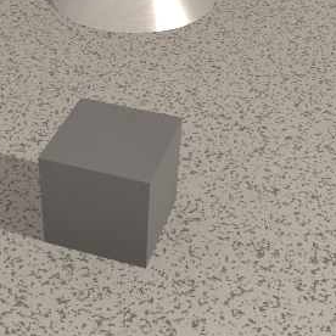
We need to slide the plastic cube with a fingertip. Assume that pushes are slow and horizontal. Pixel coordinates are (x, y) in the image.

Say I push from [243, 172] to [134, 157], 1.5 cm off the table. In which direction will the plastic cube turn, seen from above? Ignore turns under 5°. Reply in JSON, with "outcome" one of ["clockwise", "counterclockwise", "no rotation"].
{"outcome": "counterclockwise"}
